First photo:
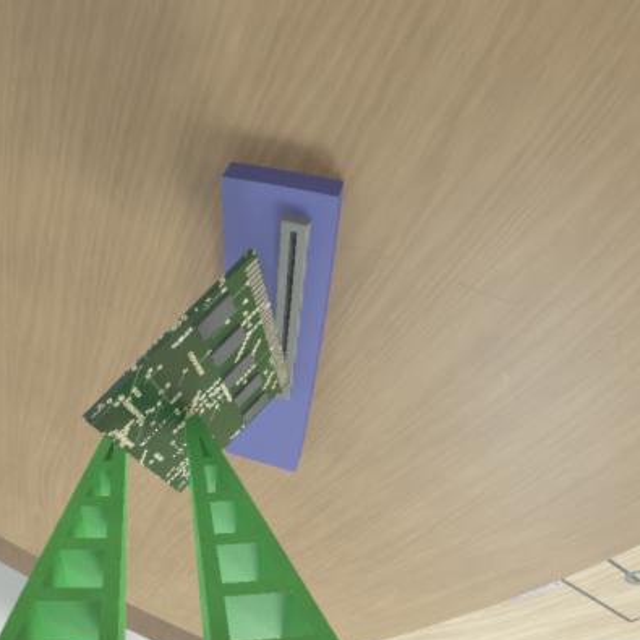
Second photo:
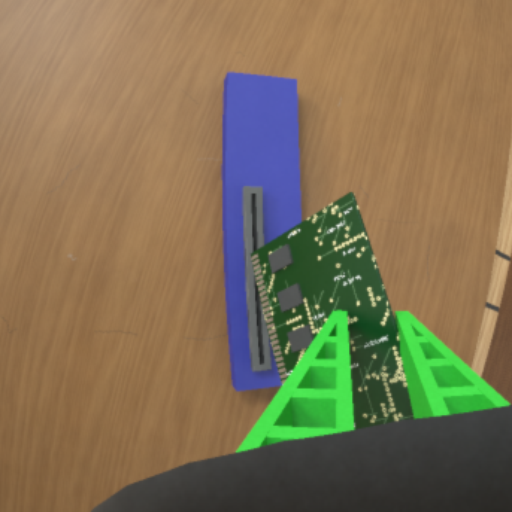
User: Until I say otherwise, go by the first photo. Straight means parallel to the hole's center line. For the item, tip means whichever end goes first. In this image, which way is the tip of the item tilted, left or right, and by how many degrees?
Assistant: Right, 22 degrees

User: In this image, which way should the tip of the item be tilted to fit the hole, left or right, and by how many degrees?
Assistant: Left, 22 degrees

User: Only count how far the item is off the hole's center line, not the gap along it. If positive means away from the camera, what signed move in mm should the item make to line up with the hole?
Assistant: +23 mm

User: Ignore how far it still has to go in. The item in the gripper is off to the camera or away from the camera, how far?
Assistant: To the camera, 23 mm.

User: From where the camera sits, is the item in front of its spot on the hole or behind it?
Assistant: in front

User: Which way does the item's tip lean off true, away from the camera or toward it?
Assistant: Toward

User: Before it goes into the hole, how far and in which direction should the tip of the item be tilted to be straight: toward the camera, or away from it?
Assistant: 27° away from the camera
